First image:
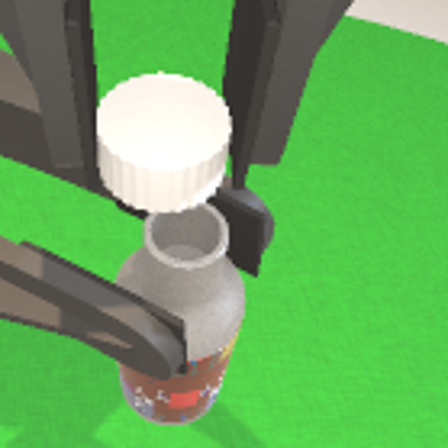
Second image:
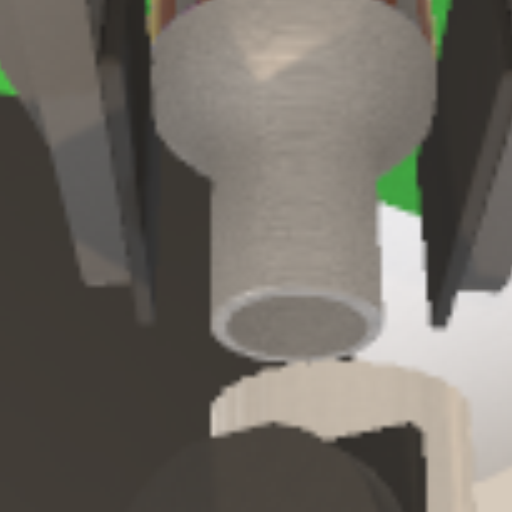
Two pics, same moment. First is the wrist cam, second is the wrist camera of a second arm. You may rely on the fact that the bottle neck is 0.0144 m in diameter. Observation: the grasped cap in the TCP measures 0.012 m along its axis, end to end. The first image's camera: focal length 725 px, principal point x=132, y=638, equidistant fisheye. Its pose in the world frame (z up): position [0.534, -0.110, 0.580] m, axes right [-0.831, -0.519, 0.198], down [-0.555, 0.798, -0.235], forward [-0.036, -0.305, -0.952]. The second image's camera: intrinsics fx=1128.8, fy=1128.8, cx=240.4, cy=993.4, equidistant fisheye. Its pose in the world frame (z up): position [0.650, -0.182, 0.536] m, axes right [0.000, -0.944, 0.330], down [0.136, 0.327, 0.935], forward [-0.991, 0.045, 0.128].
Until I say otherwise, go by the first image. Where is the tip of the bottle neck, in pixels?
x=186, y=231
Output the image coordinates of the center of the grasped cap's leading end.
x=161, y=163
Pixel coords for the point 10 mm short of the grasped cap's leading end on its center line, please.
x=163, y=125
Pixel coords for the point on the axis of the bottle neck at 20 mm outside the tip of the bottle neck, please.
x=193, y=163
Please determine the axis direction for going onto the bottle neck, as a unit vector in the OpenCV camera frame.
[0.02, -0.02, 1.00]
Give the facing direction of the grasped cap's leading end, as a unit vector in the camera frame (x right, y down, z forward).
[0.02, -0.02, 1.00]
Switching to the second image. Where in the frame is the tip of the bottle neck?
x=297, y=328
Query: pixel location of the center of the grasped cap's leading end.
x=341, y=414
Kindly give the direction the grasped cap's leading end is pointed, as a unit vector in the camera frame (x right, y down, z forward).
[0.00, -0.99, -0.10]
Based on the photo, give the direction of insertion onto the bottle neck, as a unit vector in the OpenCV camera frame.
[0.00, -0.99, -0.10]
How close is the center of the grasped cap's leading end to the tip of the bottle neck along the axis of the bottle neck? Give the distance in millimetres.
11.3 mm
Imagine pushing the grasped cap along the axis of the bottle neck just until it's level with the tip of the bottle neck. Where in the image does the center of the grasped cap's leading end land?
x=338, y=290
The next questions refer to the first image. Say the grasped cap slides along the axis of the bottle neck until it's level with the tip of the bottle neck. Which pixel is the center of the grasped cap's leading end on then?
x=160, y=200
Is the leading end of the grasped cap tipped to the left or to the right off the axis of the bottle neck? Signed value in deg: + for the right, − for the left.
0
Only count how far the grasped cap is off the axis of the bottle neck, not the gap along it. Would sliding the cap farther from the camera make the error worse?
Yes
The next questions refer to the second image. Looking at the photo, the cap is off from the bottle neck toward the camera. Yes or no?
Yes
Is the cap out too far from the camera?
No
